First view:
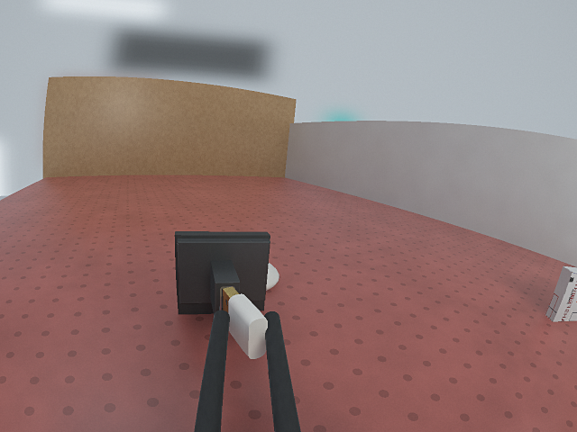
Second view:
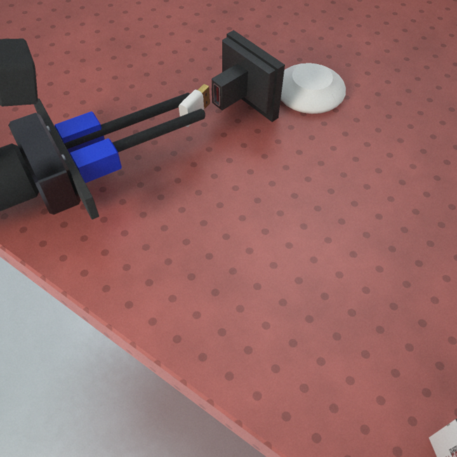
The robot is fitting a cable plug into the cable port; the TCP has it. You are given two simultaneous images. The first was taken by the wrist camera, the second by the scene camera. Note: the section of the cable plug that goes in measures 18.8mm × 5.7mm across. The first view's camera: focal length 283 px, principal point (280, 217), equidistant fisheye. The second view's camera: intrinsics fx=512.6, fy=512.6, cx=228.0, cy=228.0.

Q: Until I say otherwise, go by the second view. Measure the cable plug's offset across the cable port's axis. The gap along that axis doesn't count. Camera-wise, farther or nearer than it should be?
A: Nearer
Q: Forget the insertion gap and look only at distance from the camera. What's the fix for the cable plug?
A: Move it away from the camera.
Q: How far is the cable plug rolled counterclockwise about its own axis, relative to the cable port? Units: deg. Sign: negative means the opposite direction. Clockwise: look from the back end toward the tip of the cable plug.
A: 2
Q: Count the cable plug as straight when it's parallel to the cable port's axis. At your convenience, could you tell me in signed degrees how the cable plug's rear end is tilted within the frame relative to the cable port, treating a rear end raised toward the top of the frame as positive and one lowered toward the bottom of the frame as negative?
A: -10°
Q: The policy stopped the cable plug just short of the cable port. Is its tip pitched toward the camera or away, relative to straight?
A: Its tip is pitched away from the camera.
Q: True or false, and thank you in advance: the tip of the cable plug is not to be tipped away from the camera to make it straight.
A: True
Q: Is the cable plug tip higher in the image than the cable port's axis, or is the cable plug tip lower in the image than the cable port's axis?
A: Higher
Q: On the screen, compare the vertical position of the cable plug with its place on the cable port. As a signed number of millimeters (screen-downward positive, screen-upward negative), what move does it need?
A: +4.8 mm
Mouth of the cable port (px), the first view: (227, 303)
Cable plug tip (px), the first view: (228, 303)
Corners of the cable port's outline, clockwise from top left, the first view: (221, 288), (233, 287), (232, 317), (221, 318)
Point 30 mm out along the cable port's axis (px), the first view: (237, 336)
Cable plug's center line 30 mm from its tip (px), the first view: (255, 336)
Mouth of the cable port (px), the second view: (216, 95)
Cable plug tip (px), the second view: (207, 93)
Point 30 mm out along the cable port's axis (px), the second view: (189, 111)
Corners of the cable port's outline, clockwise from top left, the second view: (213, 84), (219, 87), (219, 105), (214, 101)
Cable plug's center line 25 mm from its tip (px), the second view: (189, 110)
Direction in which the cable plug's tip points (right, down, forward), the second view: [0.56, -0.68, 0.48]
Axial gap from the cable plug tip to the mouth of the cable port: 9.6 mm
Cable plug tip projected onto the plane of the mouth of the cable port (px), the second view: (215, 88)
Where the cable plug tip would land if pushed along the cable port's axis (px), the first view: (225, 294)
